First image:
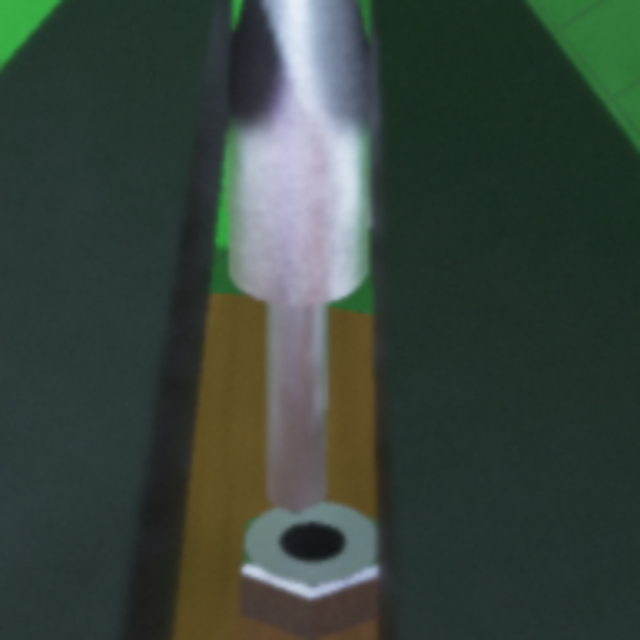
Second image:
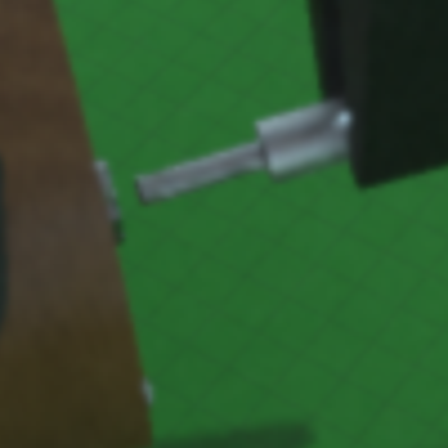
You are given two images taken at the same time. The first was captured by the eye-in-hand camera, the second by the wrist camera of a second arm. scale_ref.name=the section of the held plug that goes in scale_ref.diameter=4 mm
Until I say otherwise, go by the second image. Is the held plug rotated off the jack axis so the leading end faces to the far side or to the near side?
Far side
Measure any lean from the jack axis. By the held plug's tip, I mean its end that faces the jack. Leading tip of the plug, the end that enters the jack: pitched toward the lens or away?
Away
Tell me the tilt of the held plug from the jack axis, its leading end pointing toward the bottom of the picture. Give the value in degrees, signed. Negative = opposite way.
2
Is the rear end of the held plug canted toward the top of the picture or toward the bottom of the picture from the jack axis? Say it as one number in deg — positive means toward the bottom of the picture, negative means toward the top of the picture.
-2
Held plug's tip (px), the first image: (296, 499)
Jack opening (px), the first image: (312, 542)
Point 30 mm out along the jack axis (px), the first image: (317, 135)
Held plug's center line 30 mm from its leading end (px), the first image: (299, 100)
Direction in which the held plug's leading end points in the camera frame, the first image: [-0.01, 0.94, 0.34]
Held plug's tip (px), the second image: (137, 193)
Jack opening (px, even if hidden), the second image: (115, 205)
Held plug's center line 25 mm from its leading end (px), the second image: (313, 139)
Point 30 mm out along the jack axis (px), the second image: (328, 148)
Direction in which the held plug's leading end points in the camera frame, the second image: [-0.94, 0.28, -0.19]
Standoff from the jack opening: 3 mm
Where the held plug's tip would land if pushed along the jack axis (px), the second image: (113, 200)
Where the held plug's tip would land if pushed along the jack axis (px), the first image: (295, 541)
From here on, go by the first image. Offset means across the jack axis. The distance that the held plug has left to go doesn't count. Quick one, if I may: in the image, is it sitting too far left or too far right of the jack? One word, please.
left
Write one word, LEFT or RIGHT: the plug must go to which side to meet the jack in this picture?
RIGHT
